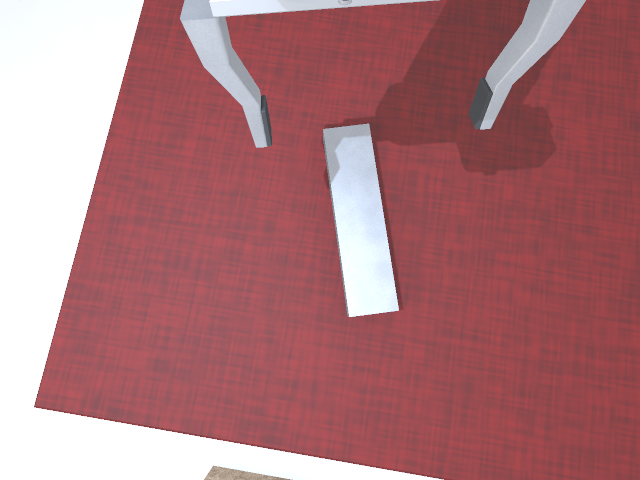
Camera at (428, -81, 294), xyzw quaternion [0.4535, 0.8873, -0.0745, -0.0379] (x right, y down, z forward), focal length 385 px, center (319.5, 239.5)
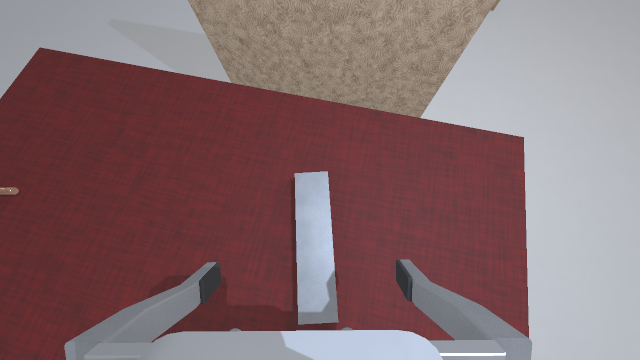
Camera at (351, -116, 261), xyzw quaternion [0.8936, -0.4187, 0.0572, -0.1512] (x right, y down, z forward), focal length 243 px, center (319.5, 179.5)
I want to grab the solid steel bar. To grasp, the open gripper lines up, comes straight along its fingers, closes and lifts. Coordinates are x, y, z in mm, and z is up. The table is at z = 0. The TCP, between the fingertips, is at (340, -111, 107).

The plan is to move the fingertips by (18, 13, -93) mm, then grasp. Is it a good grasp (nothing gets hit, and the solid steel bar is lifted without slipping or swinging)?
Yes
